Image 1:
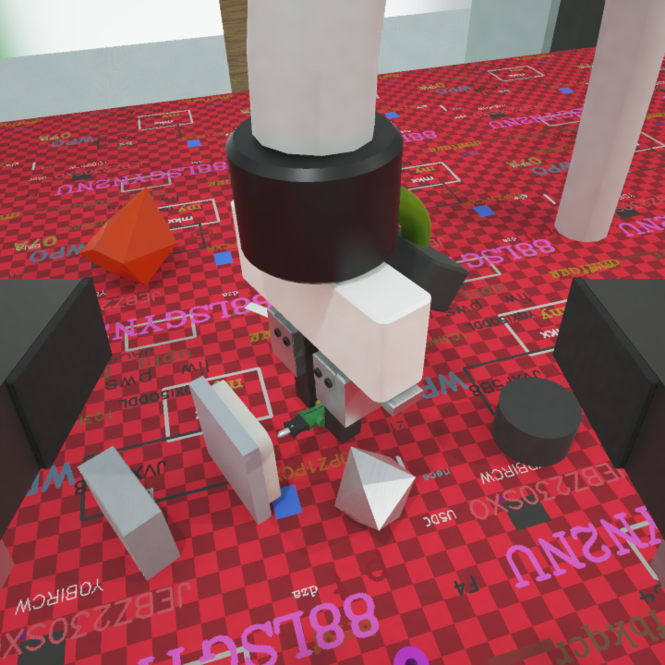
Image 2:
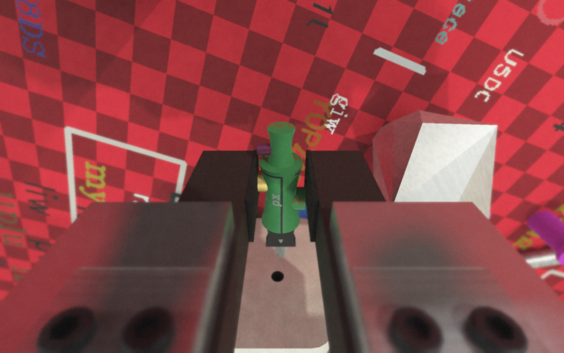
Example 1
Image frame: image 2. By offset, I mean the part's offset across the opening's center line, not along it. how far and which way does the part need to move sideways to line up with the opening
1.1 mm left
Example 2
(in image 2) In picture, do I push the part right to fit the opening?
No
